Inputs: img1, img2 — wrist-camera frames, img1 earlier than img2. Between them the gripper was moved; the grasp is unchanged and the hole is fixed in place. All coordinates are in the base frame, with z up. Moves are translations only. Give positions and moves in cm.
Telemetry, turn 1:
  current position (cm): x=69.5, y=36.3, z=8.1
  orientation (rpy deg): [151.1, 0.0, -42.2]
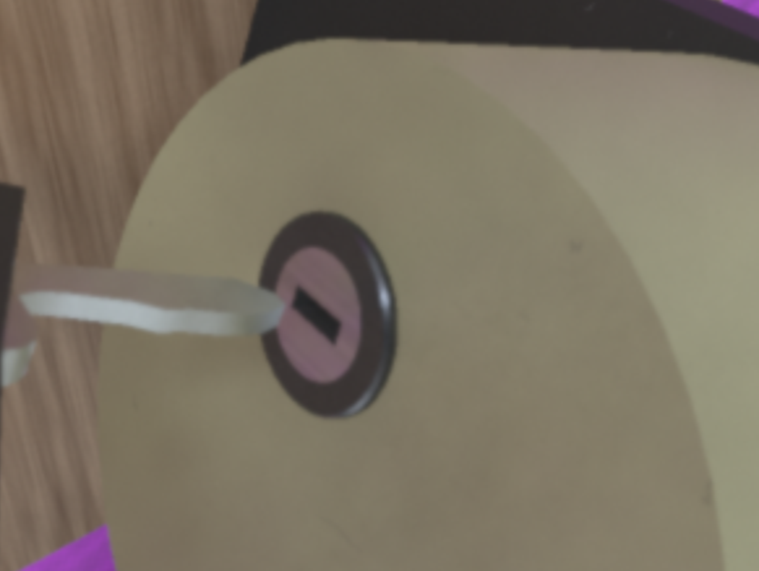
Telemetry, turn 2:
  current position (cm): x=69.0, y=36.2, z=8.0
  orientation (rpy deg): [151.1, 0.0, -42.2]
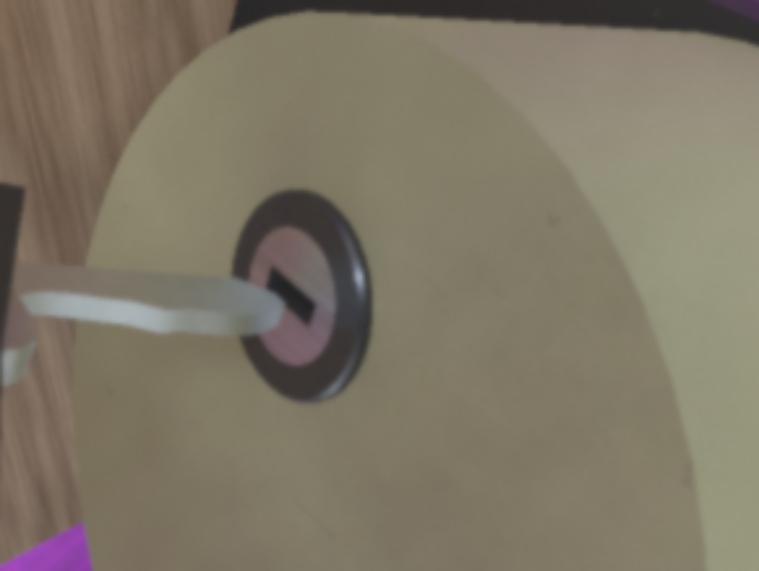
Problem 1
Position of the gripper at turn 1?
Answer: x=69.5, y=36.3, z=8.1
